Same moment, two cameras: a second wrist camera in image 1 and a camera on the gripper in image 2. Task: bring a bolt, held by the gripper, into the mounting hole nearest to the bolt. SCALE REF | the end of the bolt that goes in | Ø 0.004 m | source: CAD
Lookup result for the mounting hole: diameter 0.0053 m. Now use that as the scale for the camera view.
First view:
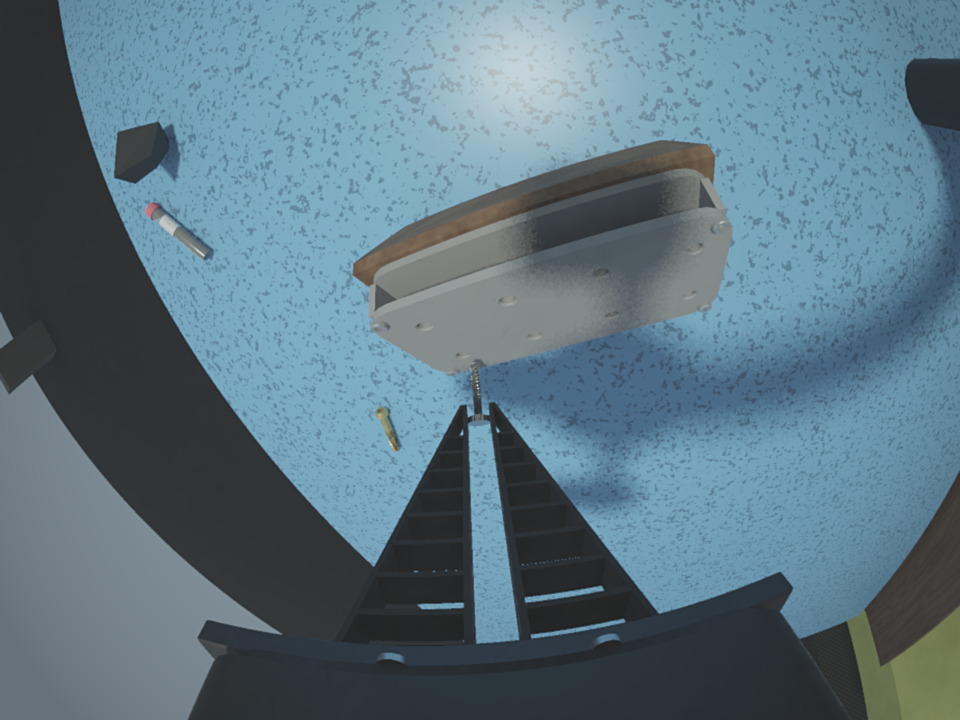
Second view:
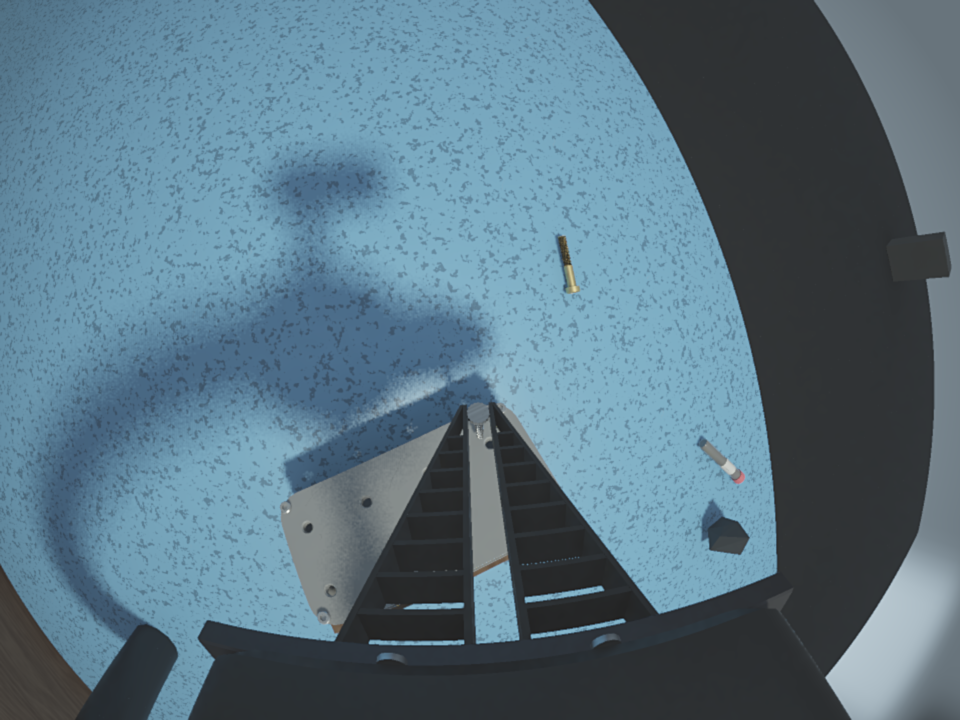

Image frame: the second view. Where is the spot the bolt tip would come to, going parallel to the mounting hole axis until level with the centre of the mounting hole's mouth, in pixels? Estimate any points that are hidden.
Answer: (480, 437)
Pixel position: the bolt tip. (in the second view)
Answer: (480, 435)
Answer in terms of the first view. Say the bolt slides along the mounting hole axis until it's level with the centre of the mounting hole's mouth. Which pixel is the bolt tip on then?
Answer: (473, 357)
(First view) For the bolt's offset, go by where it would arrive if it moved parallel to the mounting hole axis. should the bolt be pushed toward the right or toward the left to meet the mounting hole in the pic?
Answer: toward the left
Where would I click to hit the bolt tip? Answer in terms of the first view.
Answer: (474, 364)
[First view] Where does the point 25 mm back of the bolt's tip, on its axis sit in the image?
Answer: (478, 417)
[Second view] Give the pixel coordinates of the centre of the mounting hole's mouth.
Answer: (490, 443)
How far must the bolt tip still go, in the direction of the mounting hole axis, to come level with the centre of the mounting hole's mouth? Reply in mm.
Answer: 3.3 mm
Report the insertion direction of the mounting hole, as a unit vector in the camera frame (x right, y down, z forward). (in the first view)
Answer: [-0.10, -0.92, 0.38]
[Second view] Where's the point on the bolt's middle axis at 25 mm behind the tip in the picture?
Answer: (478, 414)
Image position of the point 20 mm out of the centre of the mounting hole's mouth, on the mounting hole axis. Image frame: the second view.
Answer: (489, 427)
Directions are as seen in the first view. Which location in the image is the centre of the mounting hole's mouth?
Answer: (463, 355)
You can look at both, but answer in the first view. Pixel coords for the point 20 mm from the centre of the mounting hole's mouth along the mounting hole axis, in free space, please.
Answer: (467, 398)
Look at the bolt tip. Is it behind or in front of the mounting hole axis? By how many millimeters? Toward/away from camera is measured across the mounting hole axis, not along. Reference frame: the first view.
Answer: Behind, 3.3 mm
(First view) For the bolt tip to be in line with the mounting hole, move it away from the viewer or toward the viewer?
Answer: Toward
